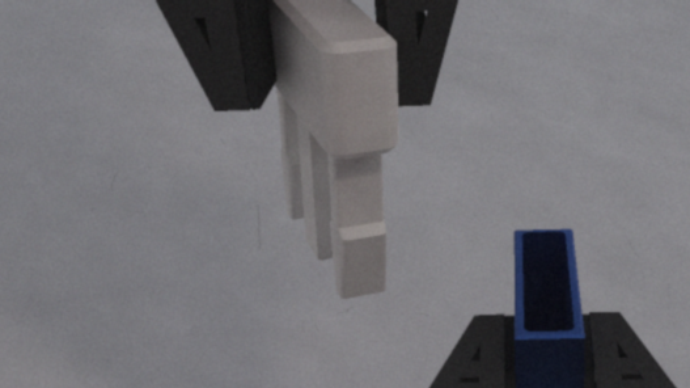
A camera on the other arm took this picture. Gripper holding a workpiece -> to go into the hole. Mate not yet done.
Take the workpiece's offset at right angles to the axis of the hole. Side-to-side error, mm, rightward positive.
-31 mm
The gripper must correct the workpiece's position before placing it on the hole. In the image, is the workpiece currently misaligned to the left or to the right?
To the left
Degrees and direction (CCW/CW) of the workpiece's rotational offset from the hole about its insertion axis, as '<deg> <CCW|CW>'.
24 CCW
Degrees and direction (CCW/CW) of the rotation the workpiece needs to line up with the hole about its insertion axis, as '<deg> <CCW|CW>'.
24 CW
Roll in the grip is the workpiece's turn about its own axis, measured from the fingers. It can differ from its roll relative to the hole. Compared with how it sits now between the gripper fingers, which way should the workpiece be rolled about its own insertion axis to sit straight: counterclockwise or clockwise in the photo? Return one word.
clockwise
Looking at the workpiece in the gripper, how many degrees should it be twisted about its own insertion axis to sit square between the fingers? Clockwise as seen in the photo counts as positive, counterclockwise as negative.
24°
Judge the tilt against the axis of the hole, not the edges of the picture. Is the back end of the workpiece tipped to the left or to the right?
right
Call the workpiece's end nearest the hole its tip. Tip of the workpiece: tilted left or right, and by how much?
Left by 3°
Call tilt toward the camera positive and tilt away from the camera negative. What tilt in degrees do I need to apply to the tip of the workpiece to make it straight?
+2°
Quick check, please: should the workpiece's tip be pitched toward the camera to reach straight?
Yes
